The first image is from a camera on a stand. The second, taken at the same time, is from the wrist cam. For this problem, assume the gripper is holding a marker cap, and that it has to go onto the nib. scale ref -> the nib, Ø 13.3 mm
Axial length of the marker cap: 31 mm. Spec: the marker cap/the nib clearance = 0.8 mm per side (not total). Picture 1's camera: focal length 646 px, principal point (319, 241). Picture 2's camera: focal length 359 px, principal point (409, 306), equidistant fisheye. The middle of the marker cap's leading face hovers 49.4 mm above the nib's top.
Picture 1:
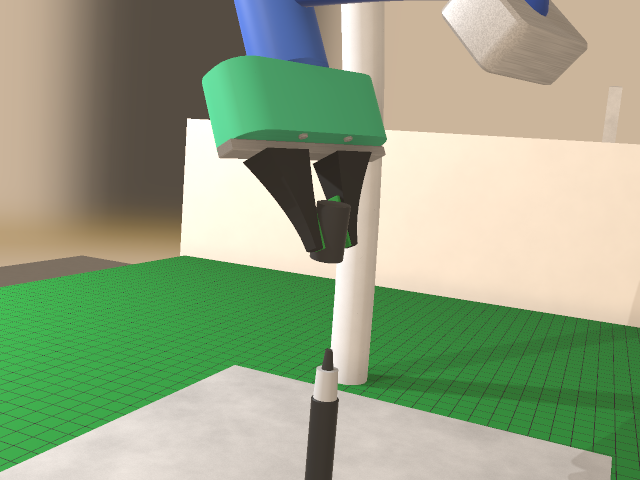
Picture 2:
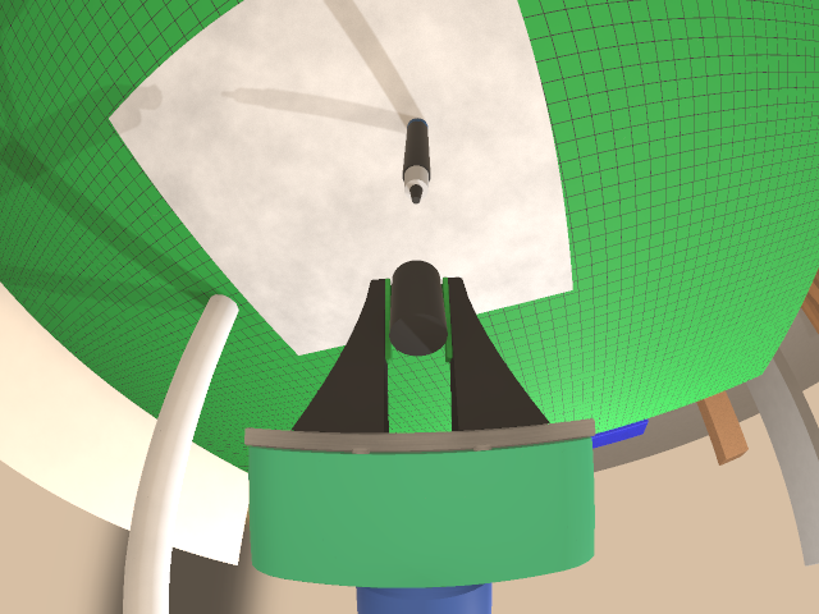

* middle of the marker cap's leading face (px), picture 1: (326, 258)
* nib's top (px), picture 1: (329, 349)
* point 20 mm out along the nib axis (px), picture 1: (332, 314)
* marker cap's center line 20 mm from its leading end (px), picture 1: (331, 223)
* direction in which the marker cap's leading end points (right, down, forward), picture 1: [-0.13, 0.96, 0.23]
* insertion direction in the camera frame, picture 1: [-0.08, 0.99, 0.13]
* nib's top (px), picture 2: (416, 200)
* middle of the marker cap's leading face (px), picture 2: (416, 280)
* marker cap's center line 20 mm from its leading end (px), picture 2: (417, 314)
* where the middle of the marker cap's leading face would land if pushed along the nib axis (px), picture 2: (417, 213)
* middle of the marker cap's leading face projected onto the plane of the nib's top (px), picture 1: (319, 346)
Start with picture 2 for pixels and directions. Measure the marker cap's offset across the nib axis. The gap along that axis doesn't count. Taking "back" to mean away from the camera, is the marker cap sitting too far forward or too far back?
too far back
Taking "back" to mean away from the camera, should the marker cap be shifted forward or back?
forward
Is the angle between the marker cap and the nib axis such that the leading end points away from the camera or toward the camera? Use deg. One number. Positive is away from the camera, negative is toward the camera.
+7
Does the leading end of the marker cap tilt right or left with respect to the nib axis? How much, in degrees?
left, 2°
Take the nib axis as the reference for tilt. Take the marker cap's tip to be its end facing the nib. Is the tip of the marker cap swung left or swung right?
It's swung left.
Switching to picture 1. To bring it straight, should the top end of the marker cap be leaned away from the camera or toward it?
Lean it 6 degrees away from the camera.
